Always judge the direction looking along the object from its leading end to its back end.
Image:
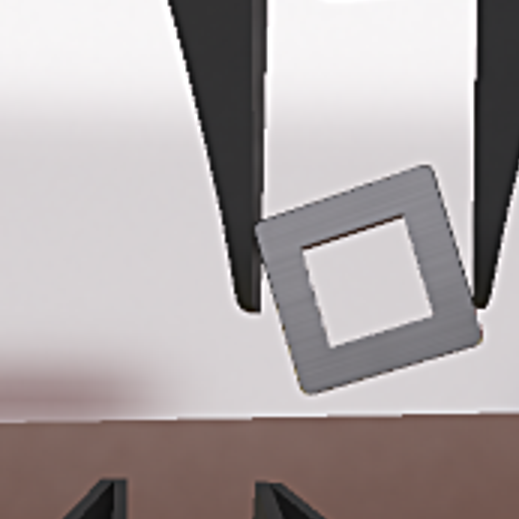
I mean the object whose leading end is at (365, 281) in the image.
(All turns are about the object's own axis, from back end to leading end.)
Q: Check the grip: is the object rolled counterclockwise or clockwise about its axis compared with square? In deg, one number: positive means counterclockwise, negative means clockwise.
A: +17.0

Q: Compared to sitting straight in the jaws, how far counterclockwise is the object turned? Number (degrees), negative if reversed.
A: +17.0
